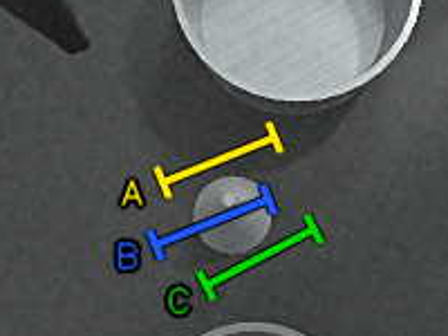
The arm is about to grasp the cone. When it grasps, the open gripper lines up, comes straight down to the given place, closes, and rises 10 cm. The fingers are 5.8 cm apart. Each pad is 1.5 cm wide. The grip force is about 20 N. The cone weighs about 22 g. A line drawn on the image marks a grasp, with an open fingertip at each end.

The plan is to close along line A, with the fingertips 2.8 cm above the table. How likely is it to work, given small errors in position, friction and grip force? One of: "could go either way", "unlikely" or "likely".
unlikely
